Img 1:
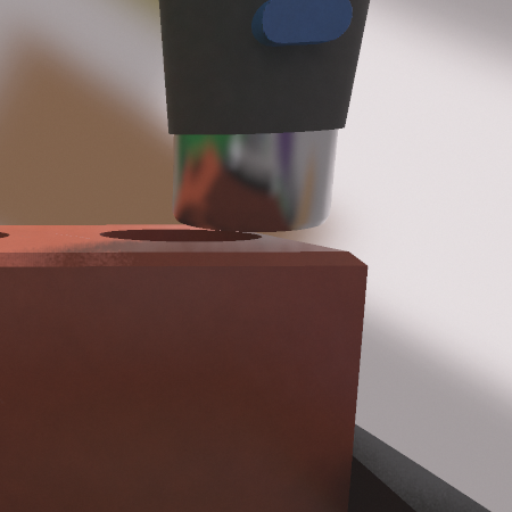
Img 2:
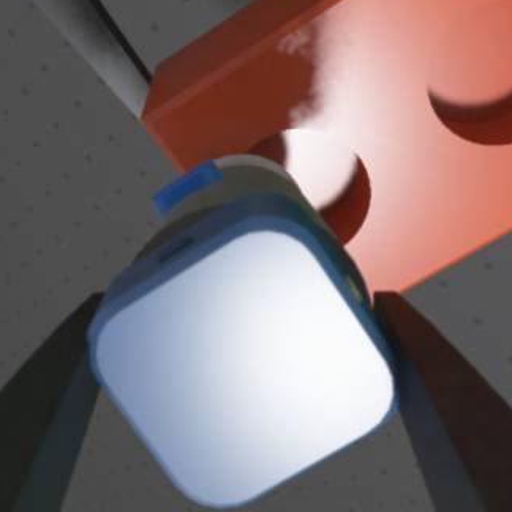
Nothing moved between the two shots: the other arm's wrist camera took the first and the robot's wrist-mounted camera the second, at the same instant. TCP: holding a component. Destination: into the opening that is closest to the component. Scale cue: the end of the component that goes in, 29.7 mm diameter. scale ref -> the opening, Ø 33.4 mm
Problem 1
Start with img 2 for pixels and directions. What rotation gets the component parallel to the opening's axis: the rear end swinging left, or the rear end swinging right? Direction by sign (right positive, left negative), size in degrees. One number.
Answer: 1
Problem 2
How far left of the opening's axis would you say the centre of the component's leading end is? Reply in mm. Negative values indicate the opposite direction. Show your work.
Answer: Leading end at (242, 216), opening at (299, 197)
Gap along the axis ≈ 3.7 mm
Pushed straight in, it lands at (241, 209)
Its miss has a component of 59.1 px left
Scale that way ≈ 4.32 px/mm
Offset = 59.1 / 4.32 = 13.7 mm
Answer: 13.7
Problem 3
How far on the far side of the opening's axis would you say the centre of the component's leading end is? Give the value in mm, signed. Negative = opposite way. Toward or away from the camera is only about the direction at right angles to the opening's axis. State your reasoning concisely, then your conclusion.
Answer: Img 2: leading end at (242, 216), opening at (299, 197)
Img 1: leading end at (247, 218), opening at (177, 234)
Let g be the gap along the axis, d the offset away from img 2's camera, and s the offset to the right in img 2
s ≈ -13.7 mm
In img 2 it looks 0.7 mm out along the axis: 0.39 g + 0.92 d + 0.09 s = 0.7
In img 1 it looks 3.6 mm out along the axis: 1.0 g + 0.08 d + 0.01 s = 3.6
Solving: g = 3.7 mm, d = 0.5 mm
Answer: 0.5
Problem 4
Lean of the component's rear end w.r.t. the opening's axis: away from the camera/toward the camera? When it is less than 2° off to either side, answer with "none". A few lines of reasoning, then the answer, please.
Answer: If it were straight, the component would be seen about 24° from end-on
It's seen about 16° from end-on
Its rear end leans 24 - 16 = 8° toward the camera, so its leading end points away from the camera
Answer: toward
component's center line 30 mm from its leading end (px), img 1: (256, 61)
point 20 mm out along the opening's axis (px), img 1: (180, 138)
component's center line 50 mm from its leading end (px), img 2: (243, 300)
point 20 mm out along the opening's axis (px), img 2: (309, 233)
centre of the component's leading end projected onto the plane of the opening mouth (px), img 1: (246, 236)
